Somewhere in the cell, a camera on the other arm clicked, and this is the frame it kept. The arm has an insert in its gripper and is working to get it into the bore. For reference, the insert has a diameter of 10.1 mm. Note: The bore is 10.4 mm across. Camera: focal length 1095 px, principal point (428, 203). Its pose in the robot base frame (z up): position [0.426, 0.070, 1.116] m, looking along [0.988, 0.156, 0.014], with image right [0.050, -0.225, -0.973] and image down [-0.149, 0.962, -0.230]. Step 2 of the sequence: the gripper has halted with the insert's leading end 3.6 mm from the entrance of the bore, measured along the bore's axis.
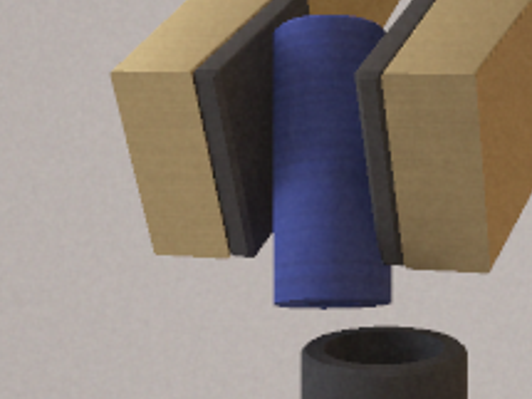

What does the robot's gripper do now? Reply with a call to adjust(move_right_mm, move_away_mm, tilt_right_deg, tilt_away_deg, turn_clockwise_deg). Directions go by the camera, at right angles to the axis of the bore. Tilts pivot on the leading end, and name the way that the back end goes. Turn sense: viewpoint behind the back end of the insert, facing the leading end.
adjust(4.3, -0.7, 0, -19, 0)
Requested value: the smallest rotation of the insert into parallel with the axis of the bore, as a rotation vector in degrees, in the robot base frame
[2, -4, -18]
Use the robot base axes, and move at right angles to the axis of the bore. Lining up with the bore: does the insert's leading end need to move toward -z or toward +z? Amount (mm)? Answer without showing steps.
4 mm -z
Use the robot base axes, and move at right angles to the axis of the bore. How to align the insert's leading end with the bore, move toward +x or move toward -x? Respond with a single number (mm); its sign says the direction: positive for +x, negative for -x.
0
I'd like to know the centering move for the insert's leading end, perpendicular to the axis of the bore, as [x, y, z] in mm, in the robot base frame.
[-0.2, -1.0, -4.2]
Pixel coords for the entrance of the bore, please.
(383, 346)
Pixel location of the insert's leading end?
(332, 303)
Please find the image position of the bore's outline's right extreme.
(444, 345)
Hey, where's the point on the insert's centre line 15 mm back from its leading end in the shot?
(331, 132)
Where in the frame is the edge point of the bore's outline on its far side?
(382, 330)
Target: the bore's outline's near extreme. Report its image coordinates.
(385, 364)
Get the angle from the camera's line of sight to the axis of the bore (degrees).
74.0
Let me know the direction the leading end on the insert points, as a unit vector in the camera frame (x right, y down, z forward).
[0.02, 0.98, -0.18]
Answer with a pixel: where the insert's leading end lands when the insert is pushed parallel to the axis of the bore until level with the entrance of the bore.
(333, 345)
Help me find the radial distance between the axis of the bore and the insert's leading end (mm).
4
